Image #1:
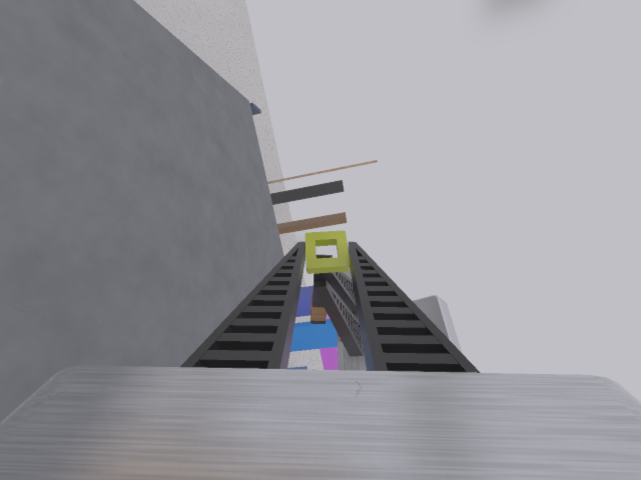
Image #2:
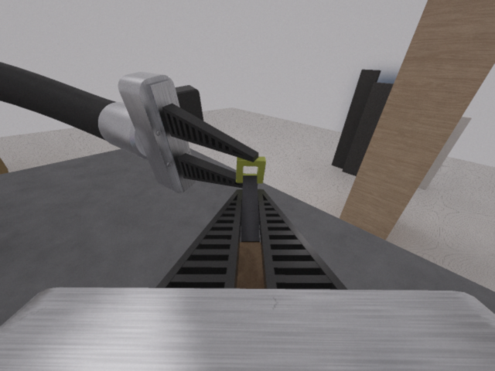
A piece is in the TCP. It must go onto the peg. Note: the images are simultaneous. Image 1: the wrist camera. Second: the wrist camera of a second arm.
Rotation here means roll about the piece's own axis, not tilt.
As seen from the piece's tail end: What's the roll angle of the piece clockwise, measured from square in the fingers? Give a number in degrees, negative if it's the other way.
-4
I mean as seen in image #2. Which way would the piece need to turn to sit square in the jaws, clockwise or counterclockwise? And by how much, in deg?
Counterclockwise, 4 deg
